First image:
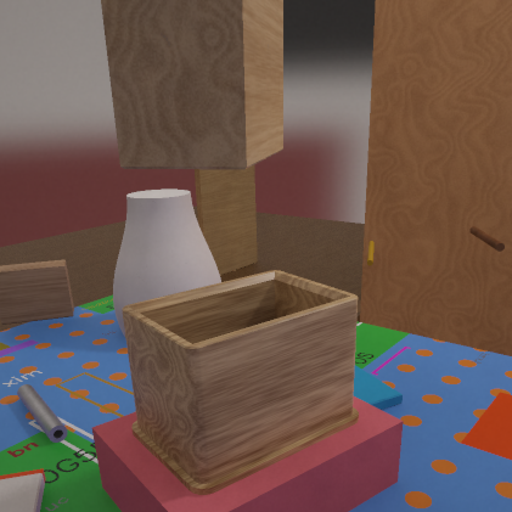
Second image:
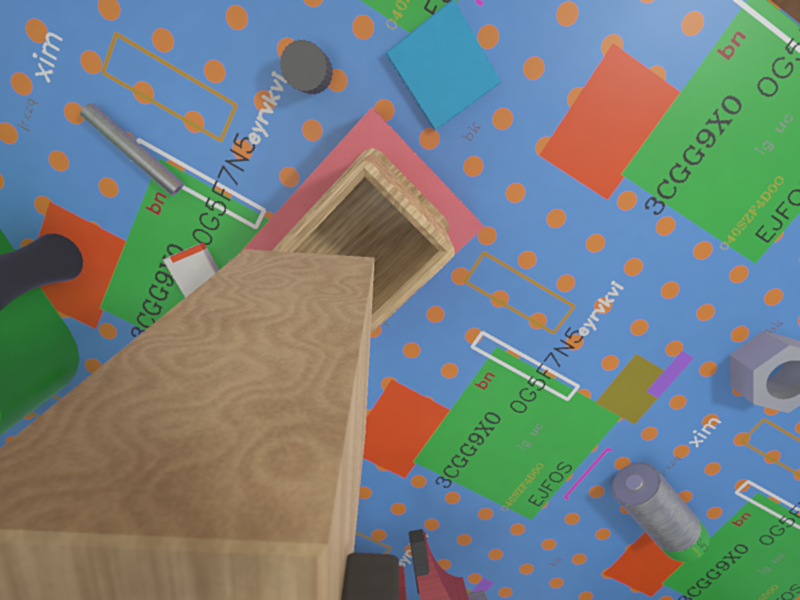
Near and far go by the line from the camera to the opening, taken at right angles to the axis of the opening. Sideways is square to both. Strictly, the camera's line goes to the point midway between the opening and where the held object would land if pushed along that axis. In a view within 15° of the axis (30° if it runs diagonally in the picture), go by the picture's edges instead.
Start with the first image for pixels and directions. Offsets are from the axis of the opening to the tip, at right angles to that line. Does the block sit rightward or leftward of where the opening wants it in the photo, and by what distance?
Leftward, 6 mm

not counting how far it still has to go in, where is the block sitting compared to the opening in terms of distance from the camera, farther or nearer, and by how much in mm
nearer, 6 mm

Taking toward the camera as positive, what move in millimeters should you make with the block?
-6 mm

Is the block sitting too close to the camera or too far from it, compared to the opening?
Too close
